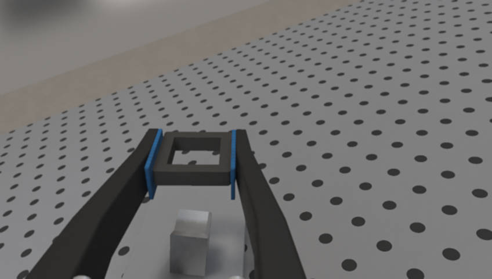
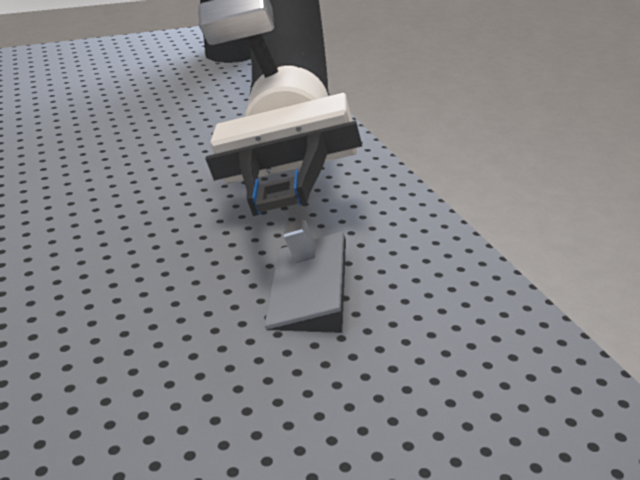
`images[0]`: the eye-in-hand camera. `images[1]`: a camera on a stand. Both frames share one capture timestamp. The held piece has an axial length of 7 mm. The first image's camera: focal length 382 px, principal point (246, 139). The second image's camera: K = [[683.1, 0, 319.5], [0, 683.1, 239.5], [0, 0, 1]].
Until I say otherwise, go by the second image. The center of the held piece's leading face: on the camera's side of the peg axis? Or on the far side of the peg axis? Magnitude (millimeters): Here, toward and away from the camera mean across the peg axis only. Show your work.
The second image: leading end at (279, 198), peg at (293, 226)
The first image: leading end at (196, 164), peg at (191, 220)
Let g be the gap along the axis, d the offset away from the second image's camera, and s the offset to the right in the second image
s ≈ -1.2 mm
In the second image it looks 23.5 mm out along the axis: 0.88 g + 0.48 d = 23.5
In the first image it looks 22.7 mm out along the axis: 0.71 g - 0.69 d - 0.14 s = 22.7
Solving: g = 28.5 mm, d = -3.3 mm
Answer: Camera's side, 3.3 mm

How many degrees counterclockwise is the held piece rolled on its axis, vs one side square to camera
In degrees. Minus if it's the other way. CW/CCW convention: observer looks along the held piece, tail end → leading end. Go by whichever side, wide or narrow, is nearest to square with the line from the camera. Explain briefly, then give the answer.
Across its leading end, its midline runs from (260, 202) to (298, 194)
Square to the camera, that would run from (260, 204) to (298, 191)
So it's rolled about 13° clockwise
Answer: -13

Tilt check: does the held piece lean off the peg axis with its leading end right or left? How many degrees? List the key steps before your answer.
Leading end at (279, 198)
10 mm back along its center line: (275, 186)
If it were straight, that would be at (273, 186)
The difference has a component of 1.2 px right
At about 1.39 px/mm, that's 1.2 / 1.39 = 0.9 mm
Its tail end leans asin(0.9 / 10) = 5° that way, so its leading end points left
Answer: Left, 5 degrees
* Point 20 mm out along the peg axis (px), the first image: (193, 185)
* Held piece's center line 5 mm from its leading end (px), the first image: (195, 153)
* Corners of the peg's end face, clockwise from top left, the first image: (179, 208), (208, 211), (205, 233), (173, 230)
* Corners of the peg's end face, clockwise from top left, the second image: (286, 224), (302, 219), (301, 229), (284, 234)
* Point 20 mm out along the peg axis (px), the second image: (284, 205)
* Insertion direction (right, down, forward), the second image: [0.35, 0.79, 0.51]
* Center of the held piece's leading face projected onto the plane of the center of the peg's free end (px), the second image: (293, 229)
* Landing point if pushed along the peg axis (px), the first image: (193, 215)
